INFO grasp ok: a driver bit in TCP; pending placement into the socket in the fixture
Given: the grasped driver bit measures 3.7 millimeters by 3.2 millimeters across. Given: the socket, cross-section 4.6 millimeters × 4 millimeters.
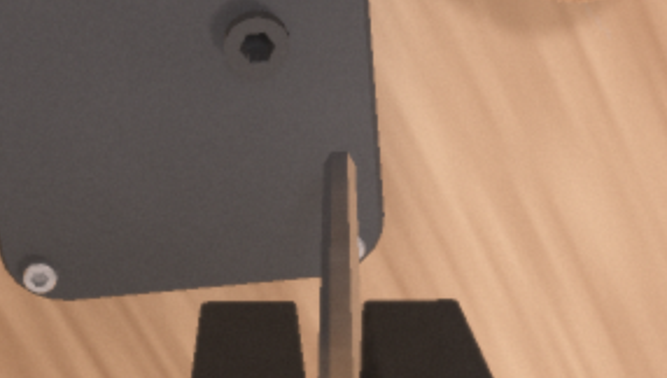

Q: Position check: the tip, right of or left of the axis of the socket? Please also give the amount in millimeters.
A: 7.6 mm right
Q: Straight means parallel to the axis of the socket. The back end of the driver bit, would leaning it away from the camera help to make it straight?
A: Yes
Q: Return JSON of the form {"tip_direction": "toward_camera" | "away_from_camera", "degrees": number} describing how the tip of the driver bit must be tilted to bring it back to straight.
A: {"tip_direction": "toward_camera", "degrees": 11}
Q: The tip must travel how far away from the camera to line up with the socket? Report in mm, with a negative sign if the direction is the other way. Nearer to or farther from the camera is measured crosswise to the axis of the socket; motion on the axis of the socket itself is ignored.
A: -7.7
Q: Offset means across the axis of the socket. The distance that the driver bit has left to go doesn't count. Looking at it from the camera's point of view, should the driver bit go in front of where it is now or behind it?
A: front
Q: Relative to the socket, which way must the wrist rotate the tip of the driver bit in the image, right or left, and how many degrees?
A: Left, 4 degrees
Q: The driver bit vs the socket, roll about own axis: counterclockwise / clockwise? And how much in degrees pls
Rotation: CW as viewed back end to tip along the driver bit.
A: 6° clockwise
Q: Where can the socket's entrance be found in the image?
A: (257, 48)
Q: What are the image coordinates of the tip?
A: (339, 164)
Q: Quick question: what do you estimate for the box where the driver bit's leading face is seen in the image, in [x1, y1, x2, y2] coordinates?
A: [324, 150, 354, 177]
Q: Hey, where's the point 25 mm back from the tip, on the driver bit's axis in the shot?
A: (339, 244)
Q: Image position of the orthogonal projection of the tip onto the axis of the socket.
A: (265, 117)
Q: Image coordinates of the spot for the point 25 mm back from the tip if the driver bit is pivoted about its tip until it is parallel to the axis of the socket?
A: (364, 284)
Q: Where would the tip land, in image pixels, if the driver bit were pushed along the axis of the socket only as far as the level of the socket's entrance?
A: (323, 91)
